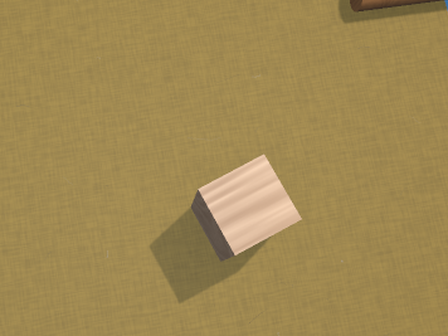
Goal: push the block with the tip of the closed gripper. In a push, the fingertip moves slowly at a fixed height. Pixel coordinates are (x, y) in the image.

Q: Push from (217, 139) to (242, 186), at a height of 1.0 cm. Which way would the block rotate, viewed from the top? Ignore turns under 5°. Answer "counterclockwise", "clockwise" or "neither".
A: clockwise
